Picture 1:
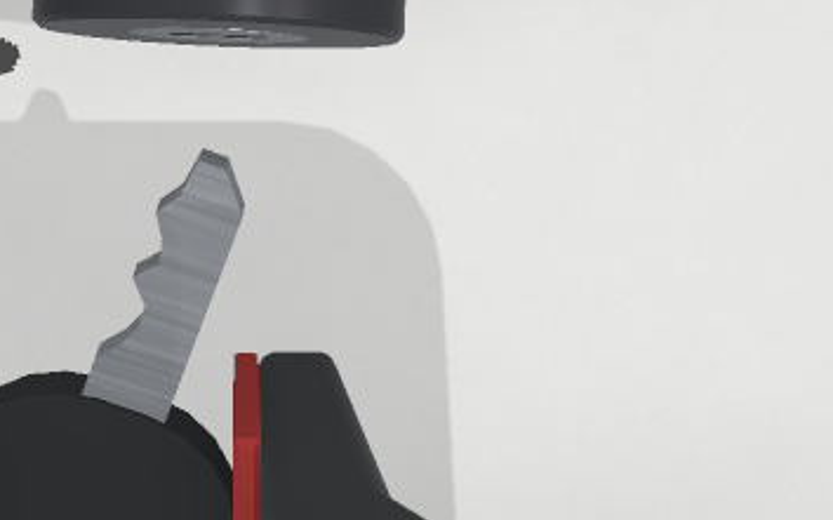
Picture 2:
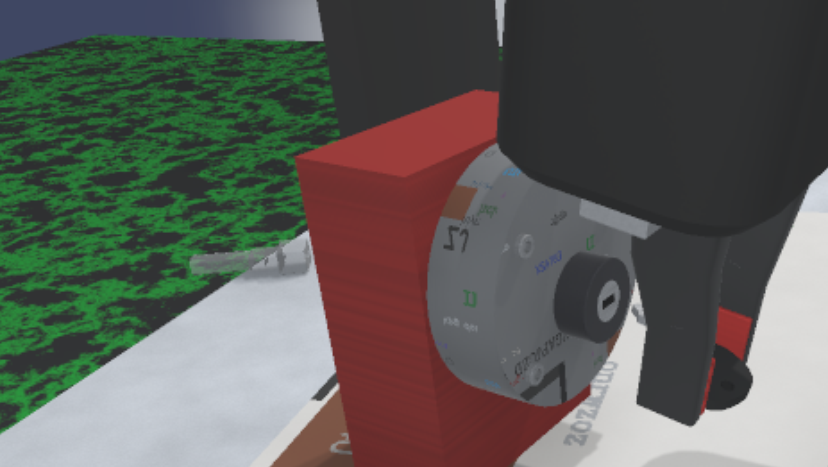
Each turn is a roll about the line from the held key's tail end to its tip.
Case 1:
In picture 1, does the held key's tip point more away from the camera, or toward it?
toward

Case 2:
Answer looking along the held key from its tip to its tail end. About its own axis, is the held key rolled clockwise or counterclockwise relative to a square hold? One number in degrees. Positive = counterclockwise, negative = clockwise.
-4

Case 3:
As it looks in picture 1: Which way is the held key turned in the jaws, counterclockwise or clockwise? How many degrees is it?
clockwise, 4°
